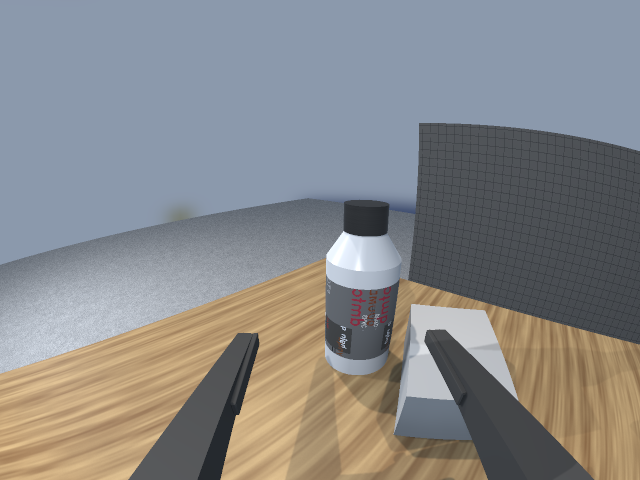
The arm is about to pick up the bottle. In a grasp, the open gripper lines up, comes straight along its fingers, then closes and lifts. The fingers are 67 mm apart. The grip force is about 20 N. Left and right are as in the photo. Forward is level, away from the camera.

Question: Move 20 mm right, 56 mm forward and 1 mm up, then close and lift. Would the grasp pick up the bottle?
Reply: No

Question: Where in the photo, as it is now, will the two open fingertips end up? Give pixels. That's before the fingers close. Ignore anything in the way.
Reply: [313, 278] and [424, 277]

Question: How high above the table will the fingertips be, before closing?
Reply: 75 mm

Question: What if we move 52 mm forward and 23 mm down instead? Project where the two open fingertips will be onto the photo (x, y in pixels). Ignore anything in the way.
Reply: [279, 316] and [390, 315]

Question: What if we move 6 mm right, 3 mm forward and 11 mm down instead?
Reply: [278, 355] and [431, 350]

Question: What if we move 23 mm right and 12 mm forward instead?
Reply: [317, 323] and [460, 315]

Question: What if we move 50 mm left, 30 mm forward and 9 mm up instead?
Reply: [178, 280] and [306, 285]
